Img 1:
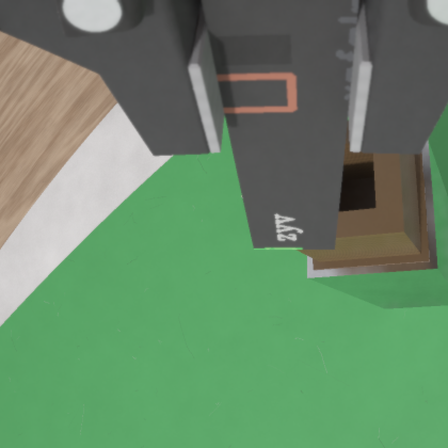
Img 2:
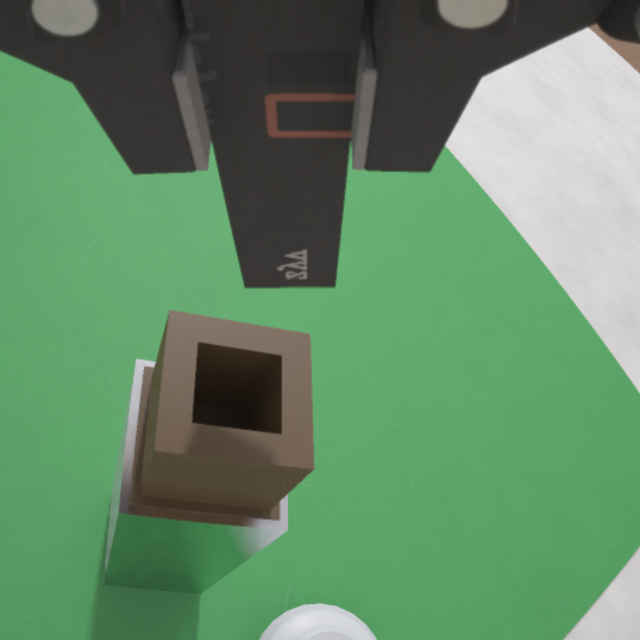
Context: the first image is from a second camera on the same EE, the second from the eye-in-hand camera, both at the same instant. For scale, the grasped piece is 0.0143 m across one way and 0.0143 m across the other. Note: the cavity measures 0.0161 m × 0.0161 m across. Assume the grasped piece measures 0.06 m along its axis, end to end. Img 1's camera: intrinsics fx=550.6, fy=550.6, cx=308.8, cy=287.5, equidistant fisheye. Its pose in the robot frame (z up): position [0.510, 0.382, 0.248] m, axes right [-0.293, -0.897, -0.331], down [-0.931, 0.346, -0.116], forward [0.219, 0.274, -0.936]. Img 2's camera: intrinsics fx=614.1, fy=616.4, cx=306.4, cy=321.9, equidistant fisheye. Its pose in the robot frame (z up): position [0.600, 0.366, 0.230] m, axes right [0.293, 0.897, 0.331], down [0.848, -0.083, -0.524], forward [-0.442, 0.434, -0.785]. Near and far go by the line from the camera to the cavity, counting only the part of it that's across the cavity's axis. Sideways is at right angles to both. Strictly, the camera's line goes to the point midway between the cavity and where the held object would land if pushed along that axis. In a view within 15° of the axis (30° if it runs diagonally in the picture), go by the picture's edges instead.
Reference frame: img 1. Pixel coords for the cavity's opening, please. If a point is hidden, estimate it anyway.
[339, 177]
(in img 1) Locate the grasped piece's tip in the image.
[294, 214]
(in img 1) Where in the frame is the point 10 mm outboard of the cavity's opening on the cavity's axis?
[326, 163]
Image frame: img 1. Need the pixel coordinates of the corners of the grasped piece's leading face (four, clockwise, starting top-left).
[259, 183], [330, 183], [332, 248], [256, 248]
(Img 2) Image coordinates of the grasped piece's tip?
[290, 249]
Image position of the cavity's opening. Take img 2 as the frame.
[238, 387]
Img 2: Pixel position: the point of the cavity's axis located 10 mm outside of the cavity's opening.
[253, 360]
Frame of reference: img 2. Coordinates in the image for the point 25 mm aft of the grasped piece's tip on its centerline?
[285, 159]
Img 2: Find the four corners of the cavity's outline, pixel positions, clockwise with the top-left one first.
[197, 341], [281, 355], [282, 434], [191, 422]
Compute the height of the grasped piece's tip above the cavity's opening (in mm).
23 mm
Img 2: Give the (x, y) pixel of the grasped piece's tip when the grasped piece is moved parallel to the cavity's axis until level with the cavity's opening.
[253, 322]
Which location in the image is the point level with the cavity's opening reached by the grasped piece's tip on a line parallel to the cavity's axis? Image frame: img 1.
[331, 239]
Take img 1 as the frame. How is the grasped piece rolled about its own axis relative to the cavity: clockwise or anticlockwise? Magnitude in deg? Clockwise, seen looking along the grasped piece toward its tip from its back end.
Anticlockwise, 1 deg
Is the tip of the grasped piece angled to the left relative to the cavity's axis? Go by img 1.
Yes
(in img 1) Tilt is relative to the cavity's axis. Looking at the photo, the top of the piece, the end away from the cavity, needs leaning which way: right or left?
left
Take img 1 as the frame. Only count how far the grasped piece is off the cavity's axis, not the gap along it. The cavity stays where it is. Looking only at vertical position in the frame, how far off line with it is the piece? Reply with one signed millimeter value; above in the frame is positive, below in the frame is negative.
-14 mm
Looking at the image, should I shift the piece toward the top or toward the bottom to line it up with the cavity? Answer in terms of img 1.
Shift it toward the top of the image.
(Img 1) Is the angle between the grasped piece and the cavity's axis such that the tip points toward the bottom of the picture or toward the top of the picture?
Down
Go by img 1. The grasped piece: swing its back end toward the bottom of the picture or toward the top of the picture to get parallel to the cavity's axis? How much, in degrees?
Down, 13 deg
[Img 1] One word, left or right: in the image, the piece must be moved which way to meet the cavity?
right
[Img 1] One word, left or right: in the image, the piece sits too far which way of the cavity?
left
